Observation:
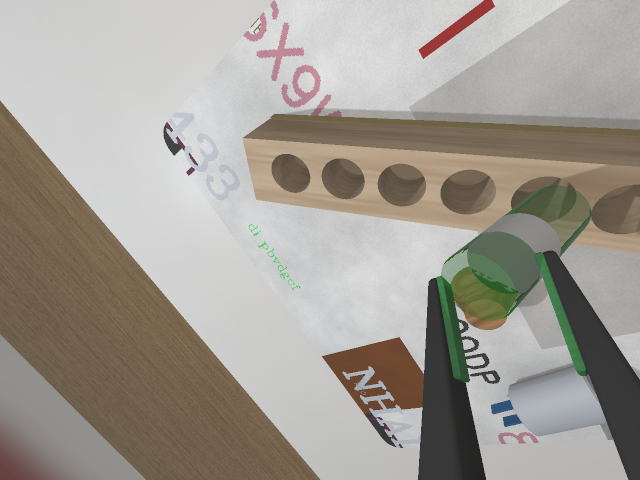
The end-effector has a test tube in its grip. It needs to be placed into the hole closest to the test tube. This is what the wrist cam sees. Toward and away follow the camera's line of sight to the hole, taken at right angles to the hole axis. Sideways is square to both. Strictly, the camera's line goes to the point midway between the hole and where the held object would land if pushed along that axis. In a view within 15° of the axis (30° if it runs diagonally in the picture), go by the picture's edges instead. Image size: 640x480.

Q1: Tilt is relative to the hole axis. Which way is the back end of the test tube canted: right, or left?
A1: It's canted left.

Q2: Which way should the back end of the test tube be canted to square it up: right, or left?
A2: It should be canted right.

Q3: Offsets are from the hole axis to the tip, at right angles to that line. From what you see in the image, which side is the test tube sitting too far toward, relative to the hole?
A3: The right

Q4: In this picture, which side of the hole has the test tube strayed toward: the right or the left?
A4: It has strayed toward the right.

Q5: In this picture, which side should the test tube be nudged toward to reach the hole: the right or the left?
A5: It should be nudged toward the left.

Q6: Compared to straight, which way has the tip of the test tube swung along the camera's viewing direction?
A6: Away from the camera

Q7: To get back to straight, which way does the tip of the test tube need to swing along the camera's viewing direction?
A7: Toward the camera
